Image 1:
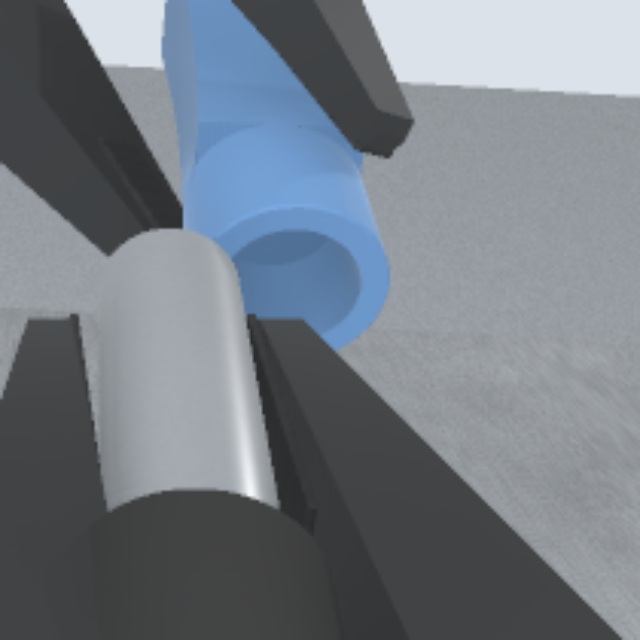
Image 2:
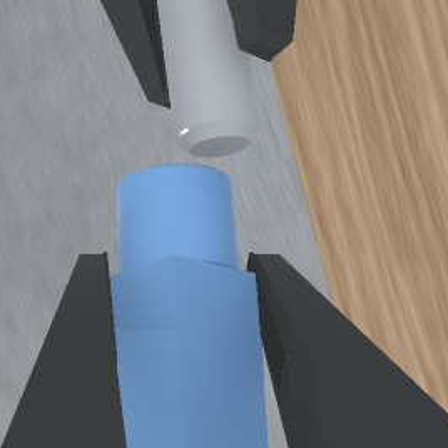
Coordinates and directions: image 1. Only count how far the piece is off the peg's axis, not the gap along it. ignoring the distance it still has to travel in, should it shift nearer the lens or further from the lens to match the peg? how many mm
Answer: nearer the lens, 4.2 mm
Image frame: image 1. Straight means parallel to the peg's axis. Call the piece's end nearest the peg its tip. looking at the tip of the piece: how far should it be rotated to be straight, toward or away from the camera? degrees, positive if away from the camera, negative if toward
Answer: -6°
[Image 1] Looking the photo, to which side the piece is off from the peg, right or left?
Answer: Right
